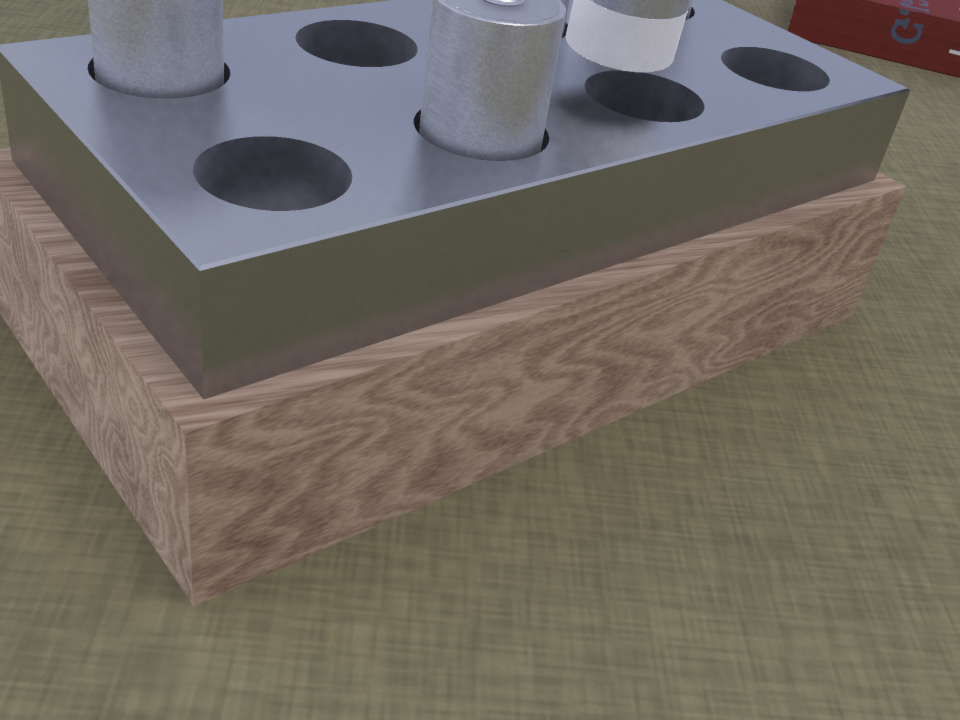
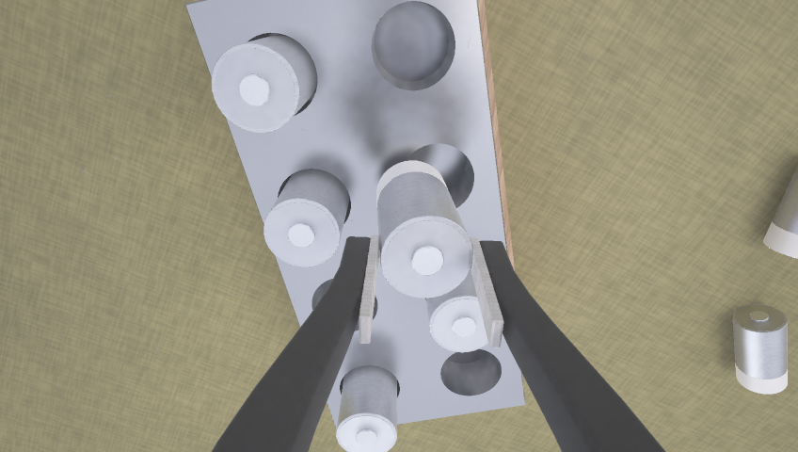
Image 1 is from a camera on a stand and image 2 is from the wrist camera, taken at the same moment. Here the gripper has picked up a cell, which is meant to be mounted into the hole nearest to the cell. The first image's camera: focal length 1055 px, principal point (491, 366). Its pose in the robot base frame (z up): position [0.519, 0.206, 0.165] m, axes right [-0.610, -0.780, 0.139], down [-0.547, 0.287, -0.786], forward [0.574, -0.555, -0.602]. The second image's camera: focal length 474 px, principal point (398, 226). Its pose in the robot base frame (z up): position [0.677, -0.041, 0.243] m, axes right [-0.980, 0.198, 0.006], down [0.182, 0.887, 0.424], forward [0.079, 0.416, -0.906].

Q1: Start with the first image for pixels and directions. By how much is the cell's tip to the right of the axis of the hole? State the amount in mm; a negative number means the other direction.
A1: -8

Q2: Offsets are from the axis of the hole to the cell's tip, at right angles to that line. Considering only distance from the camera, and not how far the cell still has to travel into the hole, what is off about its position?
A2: It is too far from the camera

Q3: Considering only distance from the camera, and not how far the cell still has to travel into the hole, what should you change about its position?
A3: Move it closer to the camera

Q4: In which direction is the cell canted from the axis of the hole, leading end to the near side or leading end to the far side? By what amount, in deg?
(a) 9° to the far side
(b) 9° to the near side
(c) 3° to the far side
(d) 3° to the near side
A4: c

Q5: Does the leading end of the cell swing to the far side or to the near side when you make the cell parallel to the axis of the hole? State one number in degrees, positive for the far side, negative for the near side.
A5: -3

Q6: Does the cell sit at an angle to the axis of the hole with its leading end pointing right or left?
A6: left

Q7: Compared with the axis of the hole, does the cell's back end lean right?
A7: yes
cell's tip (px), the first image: (619, 48)
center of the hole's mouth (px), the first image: (644, 95)
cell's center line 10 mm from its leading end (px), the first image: (629, 7)
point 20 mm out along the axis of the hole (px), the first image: (664, 11)
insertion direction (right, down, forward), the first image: [-0.14, 0.79, 0.60]
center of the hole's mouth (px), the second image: (436, 180)
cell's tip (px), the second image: (411, 193)
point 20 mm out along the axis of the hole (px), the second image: (441, 199)
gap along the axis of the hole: 7 mm
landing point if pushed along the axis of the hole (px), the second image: (410, 186)
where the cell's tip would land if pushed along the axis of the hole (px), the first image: (612, 78)
